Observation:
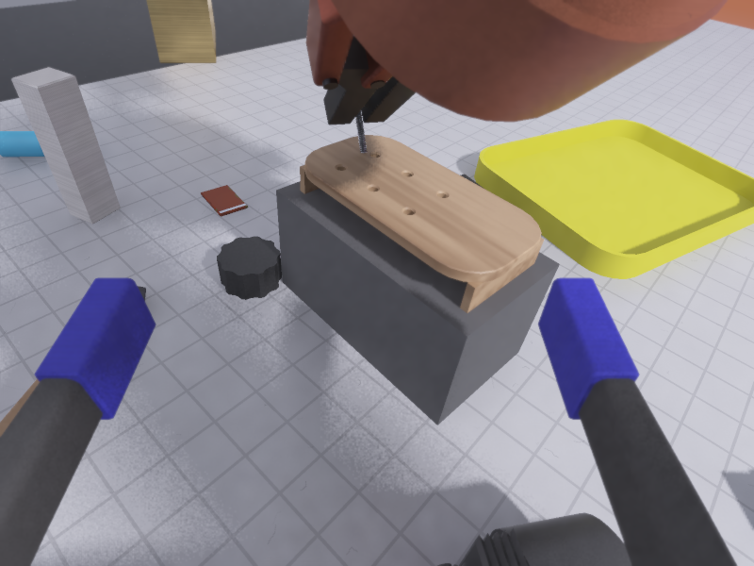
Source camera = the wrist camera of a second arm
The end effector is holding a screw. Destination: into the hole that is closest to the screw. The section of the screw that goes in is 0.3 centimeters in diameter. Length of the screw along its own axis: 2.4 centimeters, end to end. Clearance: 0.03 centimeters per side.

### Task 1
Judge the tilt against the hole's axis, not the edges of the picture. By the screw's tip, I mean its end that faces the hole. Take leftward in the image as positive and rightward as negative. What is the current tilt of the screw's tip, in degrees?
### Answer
-13°
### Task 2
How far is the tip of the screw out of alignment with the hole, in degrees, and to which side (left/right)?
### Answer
13 degrees, right
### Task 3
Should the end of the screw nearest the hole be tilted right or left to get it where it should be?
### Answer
left
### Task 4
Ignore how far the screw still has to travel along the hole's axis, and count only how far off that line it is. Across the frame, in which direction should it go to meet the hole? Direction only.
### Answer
right
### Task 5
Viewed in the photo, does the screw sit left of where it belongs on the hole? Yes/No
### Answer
Yes
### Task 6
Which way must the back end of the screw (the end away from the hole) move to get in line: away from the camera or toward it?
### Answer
Toward it
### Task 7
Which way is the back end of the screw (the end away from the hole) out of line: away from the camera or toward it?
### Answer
Away from the camera
